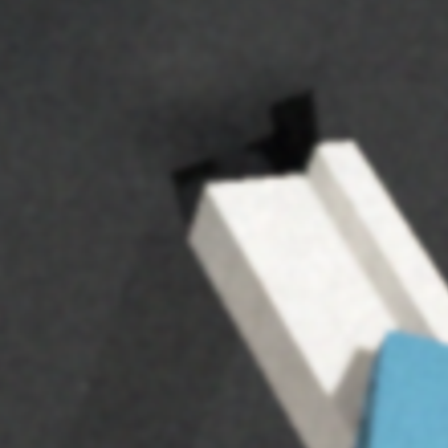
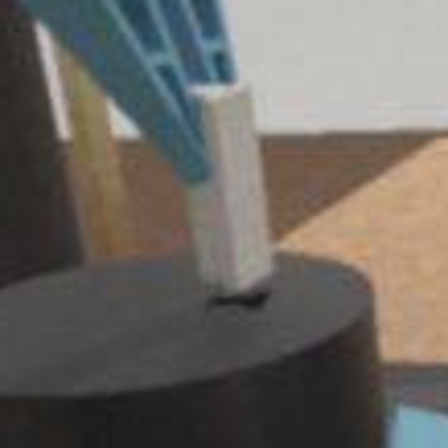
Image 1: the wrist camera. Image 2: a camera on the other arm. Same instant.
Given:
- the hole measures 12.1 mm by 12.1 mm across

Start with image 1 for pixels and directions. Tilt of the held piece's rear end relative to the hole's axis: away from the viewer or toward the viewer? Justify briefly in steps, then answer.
If it were straight, the held piece would be seen about 47° from end-on
It's seen about 52° from end-on
Its rear end leans 52 - 47 = 5° away from the viewer, so its tip points toward the viewer
Answer: away
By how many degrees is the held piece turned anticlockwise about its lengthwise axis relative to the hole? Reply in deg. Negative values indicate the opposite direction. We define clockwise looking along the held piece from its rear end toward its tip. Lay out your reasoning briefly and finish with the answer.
Across its tip, its midline runs from (197, 213) to (330, 199)
Matched to the hole, that would run from (196, 234) to (333, 178)
So it's rolled about 23° clockwise
Answer: -23
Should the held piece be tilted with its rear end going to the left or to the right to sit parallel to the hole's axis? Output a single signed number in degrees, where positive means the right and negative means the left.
-1
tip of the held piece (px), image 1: (265, 206)
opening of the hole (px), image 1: (249, 172)
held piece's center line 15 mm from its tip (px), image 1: (350, 347)
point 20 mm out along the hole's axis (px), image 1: (350, 348)
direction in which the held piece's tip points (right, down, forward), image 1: [-0.44, -0.75, 0.49]
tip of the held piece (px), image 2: (232, 277)
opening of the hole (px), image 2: (237, 300)
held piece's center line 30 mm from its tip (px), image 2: (211, 121)
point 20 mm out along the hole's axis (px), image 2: (221, 198)
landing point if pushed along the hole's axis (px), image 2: (236, 299)
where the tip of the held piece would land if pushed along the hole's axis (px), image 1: (243, 168)
